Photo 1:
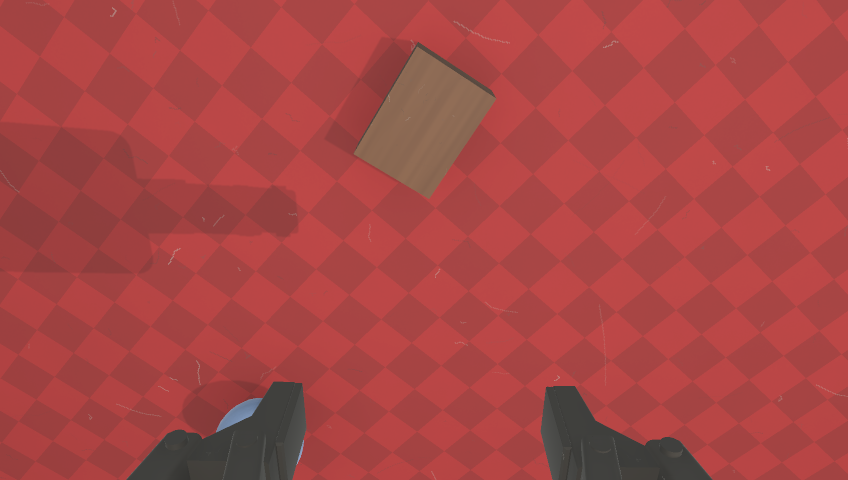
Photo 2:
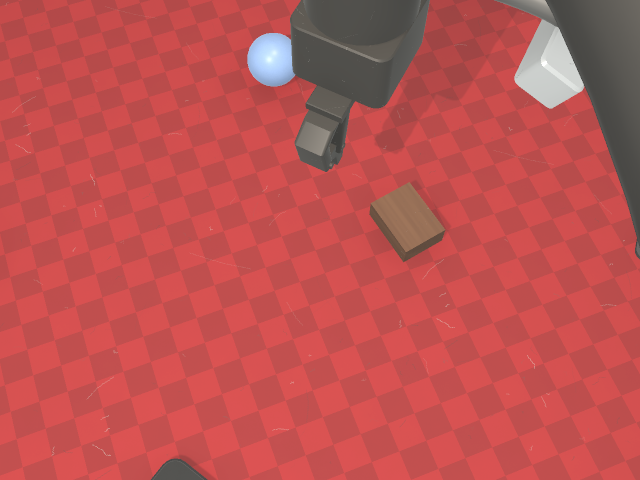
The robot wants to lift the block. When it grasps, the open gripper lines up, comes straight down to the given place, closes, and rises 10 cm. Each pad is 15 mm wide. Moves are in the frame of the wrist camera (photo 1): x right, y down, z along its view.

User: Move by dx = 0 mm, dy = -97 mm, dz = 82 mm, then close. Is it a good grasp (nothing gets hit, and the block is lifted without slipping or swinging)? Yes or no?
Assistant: Yes

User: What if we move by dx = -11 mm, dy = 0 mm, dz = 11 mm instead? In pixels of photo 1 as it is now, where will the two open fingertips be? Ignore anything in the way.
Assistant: (274, 393) and (495, 397)

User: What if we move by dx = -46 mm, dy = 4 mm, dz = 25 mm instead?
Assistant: (168, 395) and (372, 398)

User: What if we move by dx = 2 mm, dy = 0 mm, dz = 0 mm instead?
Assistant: (312, 405) and (550, 408)

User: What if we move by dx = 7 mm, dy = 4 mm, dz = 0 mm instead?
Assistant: (330, 422) and (568, 425)

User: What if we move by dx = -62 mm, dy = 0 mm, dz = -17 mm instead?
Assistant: (16, 426) and (285, 430)

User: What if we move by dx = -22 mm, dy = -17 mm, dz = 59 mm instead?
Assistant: (277, 311) and (447, 313)
